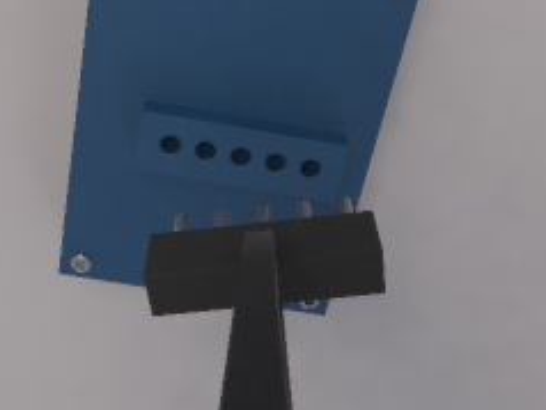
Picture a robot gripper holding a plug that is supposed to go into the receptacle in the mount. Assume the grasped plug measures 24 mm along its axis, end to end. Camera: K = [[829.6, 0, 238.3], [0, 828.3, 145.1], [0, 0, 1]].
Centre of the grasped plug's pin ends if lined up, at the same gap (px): (239, 214)
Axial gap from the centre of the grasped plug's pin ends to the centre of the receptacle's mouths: 24 mm
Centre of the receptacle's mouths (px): (240, 157)
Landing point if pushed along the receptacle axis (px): (260, 155)
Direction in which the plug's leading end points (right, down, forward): [0.01, -0.45, 0.89]

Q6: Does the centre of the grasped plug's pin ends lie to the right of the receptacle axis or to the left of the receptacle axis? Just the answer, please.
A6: Right

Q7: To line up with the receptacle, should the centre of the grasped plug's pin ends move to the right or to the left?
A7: Left
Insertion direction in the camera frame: [0.01, -0.45, 0.89]

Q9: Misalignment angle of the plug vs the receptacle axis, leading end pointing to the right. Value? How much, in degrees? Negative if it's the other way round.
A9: 0
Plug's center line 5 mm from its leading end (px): (263, 225)
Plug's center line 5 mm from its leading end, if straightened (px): (263, 225)

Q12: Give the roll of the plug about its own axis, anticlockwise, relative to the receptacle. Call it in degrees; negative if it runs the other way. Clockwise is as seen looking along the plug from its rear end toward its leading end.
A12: 18

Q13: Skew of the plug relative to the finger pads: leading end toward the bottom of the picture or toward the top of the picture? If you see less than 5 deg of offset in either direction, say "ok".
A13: ok
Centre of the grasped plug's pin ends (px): (262, 211)
